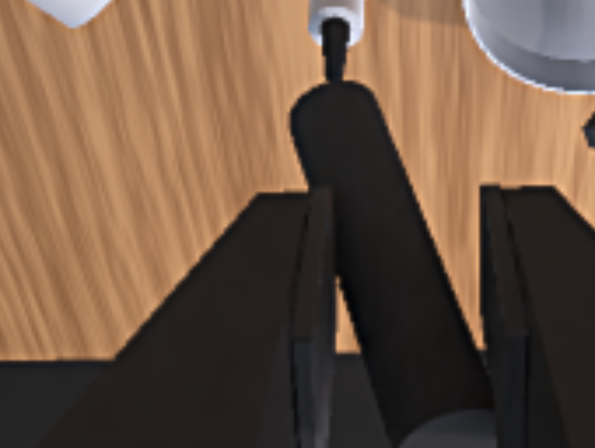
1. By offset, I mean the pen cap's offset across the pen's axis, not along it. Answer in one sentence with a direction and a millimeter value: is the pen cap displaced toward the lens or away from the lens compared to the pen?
It is displaced 2 mm away from the lens.
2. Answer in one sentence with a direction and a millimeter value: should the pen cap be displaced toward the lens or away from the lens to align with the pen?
It should be displaced 2 mm toward the lens.
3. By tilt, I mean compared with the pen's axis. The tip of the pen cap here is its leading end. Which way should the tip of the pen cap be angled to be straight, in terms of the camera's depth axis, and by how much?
Toward the camera, 2°
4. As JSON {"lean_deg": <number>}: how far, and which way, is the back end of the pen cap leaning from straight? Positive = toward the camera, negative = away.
{"lean_deg": 2}
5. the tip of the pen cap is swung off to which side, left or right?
left
